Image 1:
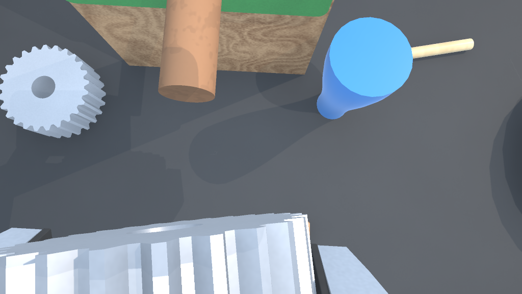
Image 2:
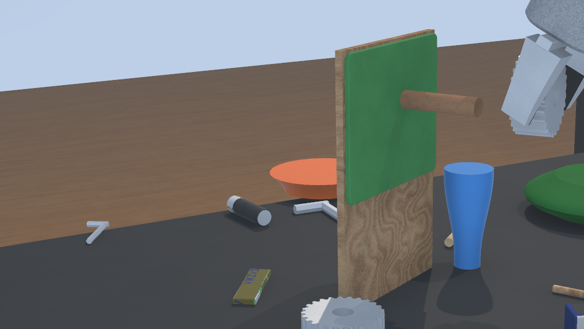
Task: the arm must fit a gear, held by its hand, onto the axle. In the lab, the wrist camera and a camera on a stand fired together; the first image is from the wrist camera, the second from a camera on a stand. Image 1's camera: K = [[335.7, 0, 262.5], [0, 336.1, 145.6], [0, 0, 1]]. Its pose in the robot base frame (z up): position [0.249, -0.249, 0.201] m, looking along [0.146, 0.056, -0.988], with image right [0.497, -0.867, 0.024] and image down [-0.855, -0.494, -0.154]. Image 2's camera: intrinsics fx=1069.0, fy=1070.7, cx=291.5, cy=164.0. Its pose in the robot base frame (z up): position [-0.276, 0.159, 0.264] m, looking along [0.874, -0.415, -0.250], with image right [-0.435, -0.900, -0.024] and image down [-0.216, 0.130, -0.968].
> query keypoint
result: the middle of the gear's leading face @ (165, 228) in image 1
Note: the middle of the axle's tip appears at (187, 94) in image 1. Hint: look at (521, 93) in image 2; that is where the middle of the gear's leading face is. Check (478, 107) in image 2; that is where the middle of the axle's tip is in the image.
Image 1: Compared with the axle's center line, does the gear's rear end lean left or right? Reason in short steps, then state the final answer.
Leading end at (165, 228)
10 mm back along its center line: (169, 288)
If it were straight, that would be at (160, 288)
The difference has a component of 8.6 px right
At about 6.11 px/mm, that's 8.6 / 6.11 = 1.4 mm
Its rear end leans asin(1.4 / 10) = 8° that way, so its leading end points left
Answer: Right
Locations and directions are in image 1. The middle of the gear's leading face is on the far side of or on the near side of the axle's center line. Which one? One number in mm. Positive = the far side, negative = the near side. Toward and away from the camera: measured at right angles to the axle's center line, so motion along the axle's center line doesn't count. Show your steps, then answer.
Image 1: leading end at (165, 228), axle at (187, 94)
Image 2: leading end at (521, 93), axle at (478, 107)
Let g be the gap along the axis, d the offset away from image 1's camera, and s the offset to the right in image 1
s ≈ -1.8 mm
In image 1 it looks 23.4 mm out along the axis: 0.96 g + 0.29 d = 23.4
In image 2 it looks -11.1 mm across the axis (down is positive): 1.0 d + 0.01 s = -11.1
Solving: g = 27.7 mm, d = -11.1 mm
Answer: -11.1
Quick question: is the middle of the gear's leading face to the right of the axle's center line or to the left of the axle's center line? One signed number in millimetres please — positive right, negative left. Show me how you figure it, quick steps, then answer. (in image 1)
Leading end at (165, 228), axle at (187, 94)
Gap along the axis ≈ 27.7 mm
Pushed straight on, it lands at (179, 76)
Its miss has a component of 9.2 px left
Scale that way ≈ 5.07 px/mm
Offset = 9.2 / 5.07 = 1.8 mm
Answer: -1.8
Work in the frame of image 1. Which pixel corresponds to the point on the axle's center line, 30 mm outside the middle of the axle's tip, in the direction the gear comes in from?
(175, 234)
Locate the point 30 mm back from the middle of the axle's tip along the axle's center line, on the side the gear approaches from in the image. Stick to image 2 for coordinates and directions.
(523, 112)
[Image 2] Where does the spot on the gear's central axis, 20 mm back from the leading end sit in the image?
(553, 95)
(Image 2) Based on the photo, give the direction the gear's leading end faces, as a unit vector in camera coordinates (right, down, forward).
[-0.88, -0.10, 0.47]
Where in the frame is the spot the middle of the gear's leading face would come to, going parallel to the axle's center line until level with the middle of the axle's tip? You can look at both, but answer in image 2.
(479, 89)
